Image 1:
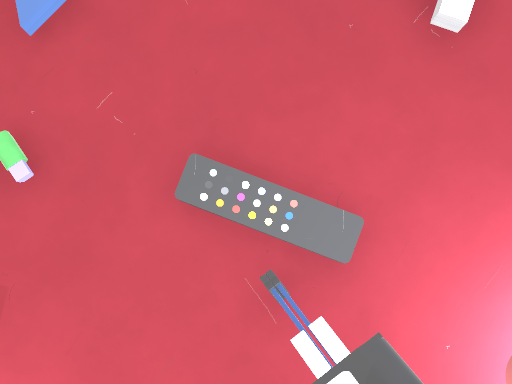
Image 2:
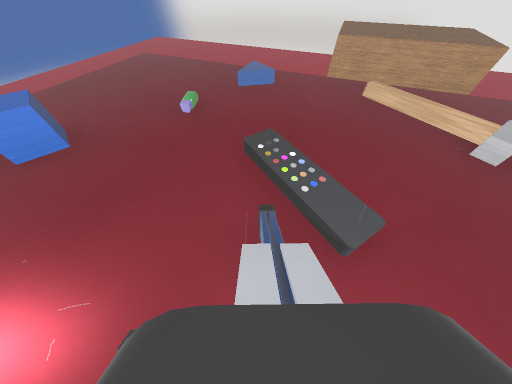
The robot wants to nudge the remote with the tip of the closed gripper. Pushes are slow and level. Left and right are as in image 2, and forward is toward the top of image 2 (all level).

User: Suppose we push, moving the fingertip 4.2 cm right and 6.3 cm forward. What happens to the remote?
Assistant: It slides along with almost no turn.

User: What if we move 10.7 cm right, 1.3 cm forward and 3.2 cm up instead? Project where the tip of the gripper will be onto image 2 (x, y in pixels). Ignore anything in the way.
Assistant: (399, 184)

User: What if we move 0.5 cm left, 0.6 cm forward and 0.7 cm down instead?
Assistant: (260, 216)
